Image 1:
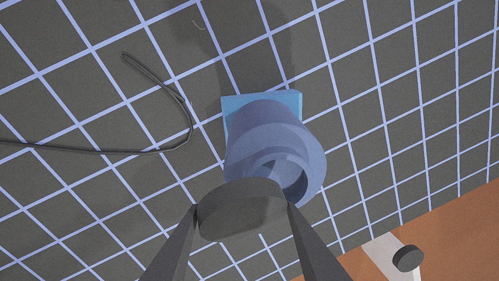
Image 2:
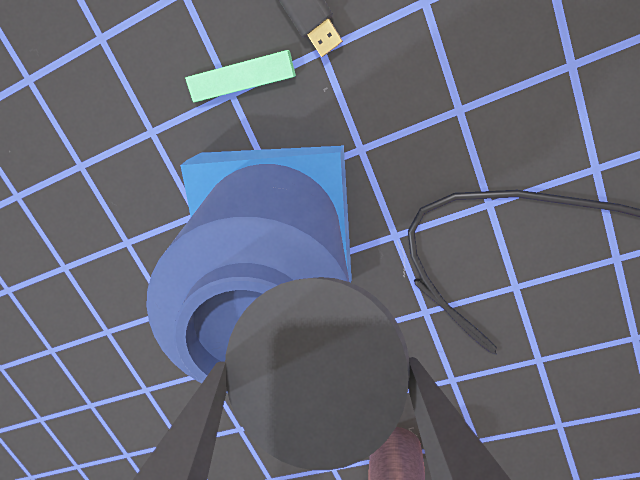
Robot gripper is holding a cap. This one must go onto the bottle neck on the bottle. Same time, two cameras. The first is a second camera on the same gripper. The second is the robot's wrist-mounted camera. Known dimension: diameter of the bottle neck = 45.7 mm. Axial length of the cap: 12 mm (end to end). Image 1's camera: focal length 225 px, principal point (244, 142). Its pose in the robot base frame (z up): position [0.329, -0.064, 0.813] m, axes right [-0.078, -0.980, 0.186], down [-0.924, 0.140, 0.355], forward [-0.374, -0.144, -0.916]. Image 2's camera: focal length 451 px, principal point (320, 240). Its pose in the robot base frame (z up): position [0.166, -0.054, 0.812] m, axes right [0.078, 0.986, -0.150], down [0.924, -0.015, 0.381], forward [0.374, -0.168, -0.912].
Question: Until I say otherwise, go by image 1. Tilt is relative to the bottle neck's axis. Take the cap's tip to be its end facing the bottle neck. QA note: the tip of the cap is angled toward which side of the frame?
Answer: Left

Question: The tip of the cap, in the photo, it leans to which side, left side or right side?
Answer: left

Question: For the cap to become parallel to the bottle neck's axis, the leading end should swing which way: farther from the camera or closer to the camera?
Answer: Farther

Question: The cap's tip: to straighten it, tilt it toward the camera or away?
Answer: Away, by 27°.

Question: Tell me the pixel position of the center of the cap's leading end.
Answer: (240, 203)

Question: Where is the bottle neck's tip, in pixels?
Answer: (278, 185)

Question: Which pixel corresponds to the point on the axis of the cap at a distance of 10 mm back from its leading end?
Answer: (244, 218)

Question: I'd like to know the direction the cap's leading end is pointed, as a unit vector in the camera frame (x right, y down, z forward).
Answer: [-0.26, -0.71, 0.66]

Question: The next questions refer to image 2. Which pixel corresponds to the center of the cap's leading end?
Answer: (321, 363)

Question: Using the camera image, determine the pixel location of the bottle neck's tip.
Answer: (244, 341)

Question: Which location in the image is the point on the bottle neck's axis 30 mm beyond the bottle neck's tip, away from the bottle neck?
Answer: (228, 408)

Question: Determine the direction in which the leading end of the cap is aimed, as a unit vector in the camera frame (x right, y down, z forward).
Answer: [0.23, 0.05, 0.97]

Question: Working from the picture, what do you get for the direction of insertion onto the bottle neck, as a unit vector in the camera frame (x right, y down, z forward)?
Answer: [-0.02, -0.37, 0.93]

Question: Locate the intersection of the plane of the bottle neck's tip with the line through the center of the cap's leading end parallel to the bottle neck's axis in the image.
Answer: (320, 335)

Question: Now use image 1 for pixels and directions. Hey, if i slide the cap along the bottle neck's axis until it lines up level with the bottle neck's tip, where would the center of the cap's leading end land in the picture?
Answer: (240, 188)

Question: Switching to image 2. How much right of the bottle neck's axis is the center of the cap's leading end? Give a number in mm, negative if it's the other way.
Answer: 24.3

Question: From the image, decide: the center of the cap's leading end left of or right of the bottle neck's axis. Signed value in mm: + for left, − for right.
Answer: -24.3
